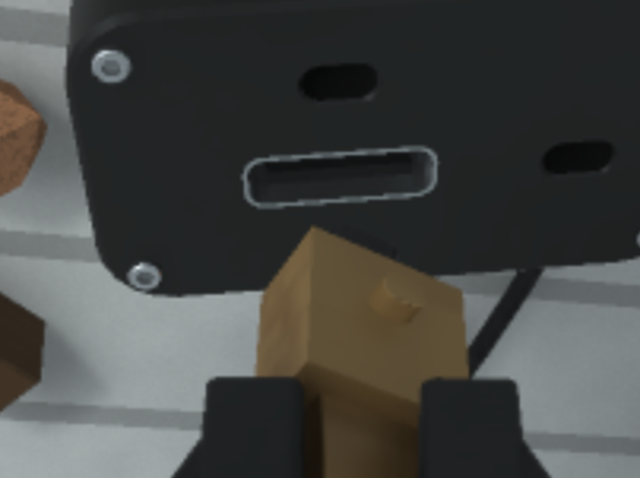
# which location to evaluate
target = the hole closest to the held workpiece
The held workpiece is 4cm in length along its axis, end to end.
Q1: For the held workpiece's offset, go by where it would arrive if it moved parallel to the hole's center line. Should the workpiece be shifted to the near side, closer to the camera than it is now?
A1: No
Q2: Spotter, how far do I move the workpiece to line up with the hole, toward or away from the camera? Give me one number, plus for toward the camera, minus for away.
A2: -1.6 mm
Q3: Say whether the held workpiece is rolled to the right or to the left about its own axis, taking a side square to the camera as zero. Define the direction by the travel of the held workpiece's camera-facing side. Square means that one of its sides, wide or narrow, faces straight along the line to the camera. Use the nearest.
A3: right
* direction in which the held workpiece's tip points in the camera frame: [0.02, -0.74, 0.68]
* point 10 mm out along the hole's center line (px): [349, 138]
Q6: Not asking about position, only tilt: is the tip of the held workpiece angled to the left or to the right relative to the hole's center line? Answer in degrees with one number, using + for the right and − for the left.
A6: 7
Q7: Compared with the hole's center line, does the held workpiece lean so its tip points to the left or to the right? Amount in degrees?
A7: right, 7°
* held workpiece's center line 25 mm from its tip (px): [360, 456]
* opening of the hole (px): [339, 84]
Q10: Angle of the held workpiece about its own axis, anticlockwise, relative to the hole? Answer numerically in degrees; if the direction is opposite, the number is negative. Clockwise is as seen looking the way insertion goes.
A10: -30
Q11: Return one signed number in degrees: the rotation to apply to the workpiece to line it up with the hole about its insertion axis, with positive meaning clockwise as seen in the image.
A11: -30
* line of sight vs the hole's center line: 34°
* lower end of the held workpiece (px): [361, 245]
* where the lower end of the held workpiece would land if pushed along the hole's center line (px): [331, 73]
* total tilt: 7°
